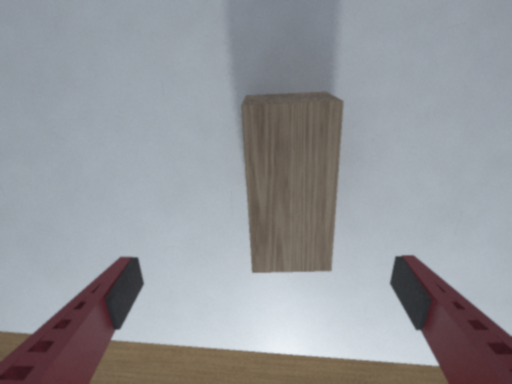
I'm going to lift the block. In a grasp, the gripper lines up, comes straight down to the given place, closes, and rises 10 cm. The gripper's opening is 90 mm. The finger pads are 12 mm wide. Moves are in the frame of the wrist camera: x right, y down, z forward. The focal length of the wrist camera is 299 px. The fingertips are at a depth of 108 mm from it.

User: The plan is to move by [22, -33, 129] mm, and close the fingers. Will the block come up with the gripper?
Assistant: Yes

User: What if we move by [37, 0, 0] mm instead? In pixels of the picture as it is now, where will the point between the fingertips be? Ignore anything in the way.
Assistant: [367, 269]

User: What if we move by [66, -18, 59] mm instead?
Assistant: [381, 209]

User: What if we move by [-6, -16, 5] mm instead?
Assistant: [249, 222]
